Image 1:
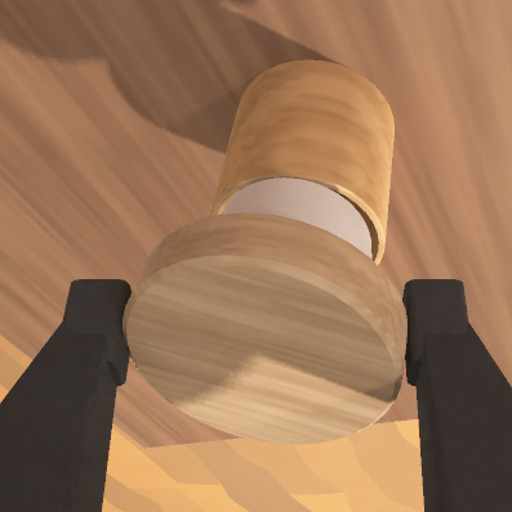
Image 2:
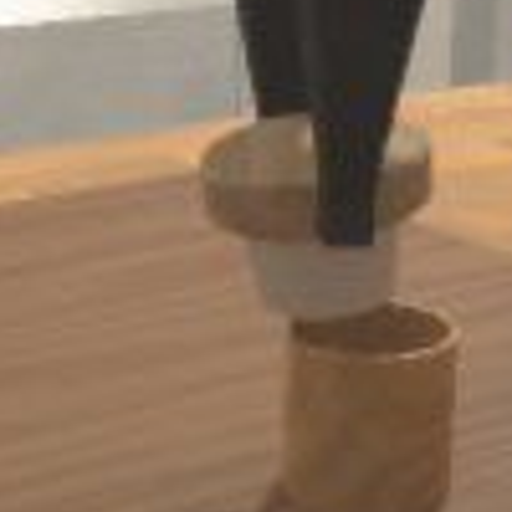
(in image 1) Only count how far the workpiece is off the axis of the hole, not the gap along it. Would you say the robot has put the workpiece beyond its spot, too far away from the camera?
No

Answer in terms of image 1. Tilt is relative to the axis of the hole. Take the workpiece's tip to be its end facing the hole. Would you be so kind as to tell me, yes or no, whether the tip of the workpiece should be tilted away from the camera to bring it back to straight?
No

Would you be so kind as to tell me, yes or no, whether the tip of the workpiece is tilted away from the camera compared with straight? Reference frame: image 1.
Yes

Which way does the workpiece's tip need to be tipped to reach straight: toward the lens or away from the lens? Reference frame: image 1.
Toward the lens, by 6°.

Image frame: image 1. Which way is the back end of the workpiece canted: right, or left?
It's canted left.

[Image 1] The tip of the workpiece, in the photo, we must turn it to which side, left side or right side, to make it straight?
left
